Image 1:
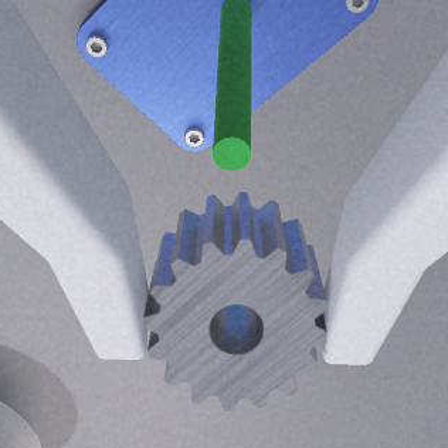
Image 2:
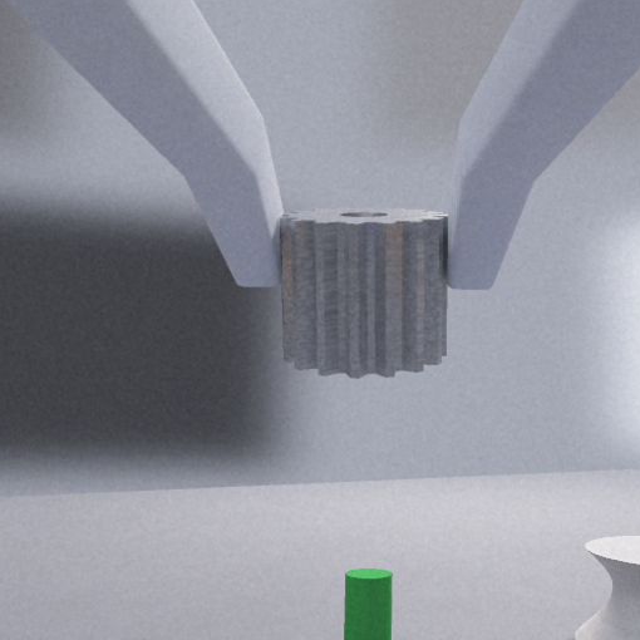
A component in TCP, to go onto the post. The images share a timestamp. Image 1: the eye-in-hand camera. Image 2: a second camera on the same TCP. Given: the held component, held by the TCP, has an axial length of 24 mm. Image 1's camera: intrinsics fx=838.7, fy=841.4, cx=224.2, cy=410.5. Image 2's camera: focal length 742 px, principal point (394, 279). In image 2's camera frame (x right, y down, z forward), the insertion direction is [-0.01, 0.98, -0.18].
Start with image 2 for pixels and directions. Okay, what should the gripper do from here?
Tilt the component's back end 20.6° further from the camera, pivoting on its leading end. Move the component 1.3 mm to the right and 0.8 mm further from the camera. Then guide it straight on.
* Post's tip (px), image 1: (231, 154)
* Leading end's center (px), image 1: (235, 272)
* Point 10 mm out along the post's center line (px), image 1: (230, 185)
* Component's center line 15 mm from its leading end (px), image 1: (236, 306)
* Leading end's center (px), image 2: (365, 353)
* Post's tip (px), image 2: (368, 573)
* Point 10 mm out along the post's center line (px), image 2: (370, 509)
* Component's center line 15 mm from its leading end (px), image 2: (364, 266)
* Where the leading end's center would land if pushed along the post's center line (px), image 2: (360, 574)
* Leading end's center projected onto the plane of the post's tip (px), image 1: (238, 150)
